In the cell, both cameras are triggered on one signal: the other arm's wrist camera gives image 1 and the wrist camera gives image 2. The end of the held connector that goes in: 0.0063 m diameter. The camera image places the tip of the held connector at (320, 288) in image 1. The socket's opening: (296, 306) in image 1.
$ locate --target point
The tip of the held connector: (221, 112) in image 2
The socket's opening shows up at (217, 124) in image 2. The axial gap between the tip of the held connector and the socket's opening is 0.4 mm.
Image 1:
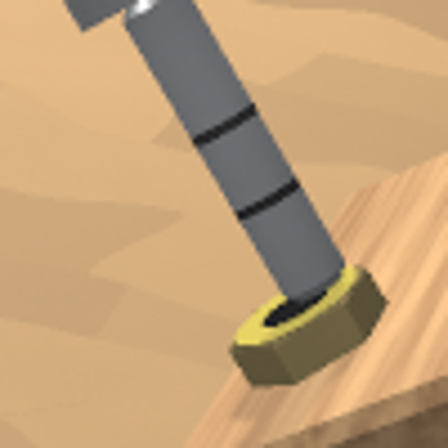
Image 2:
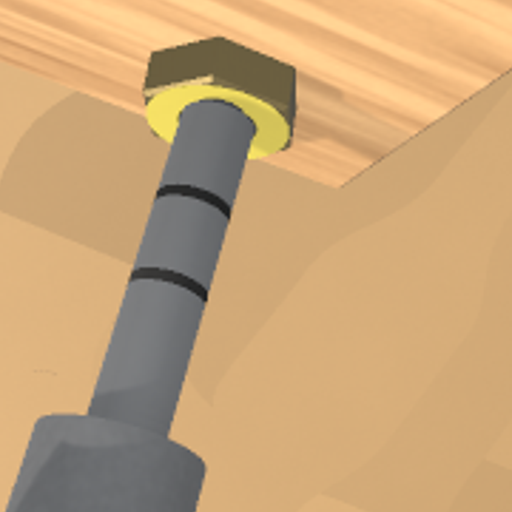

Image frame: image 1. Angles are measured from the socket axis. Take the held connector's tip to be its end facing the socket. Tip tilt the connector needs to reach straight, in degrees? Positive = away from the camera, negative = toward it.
+5°
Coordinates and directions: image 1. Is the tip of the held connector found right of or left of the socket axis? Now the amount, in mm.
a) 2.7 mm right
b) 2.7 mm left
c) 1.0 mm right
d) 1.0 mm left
a
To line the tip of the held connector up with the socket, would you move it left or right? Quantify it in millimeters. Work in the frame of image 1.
2.7 mm left
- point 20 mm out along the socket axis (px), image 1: (181, 116)
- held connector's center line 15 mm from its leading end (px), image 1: (235, 144)
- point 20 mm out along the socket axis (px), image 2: (178, 338)
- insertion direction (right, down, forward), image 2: [0.12, -0.88, 0.47]
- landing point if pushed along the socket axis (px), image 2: (221, 109)
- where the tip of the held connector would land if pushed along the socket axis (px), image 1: (322, 292)
